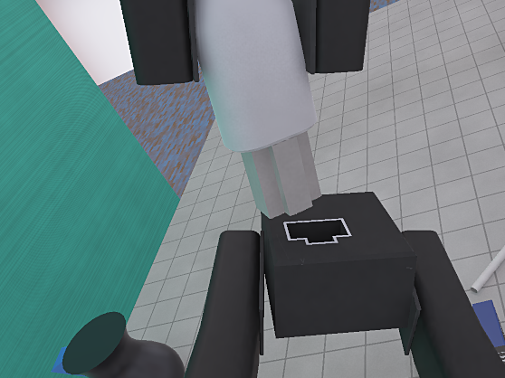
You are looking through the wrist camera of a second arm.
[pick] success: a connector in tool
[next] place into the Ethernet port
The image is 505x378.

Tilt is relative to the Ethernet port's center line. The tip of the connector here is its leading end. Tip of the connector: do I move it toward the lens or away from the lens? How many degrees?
Toward the lens, 2°
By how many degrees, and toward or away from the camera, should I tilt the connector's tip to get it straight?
2 degrees, toward the camera.
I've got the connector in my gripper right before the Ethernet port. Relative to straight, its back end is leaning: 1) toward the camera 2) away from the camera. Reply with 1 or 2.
1
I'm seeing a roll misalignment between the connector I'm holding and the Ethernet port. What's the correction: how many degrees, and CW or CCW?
19° CW
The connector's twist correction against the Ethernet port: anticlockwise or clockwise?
The twist correction is clockwise.
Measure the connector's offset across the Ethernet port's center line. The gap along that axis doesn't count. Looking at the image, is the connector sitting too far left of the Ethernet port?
Yes
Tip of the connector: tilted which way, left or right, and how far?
13° to the right
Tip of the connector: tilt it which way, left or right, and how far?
13° to the left
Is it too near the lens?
Yes
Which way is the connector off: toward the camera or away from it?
Toward the camera, 1.3 mm.
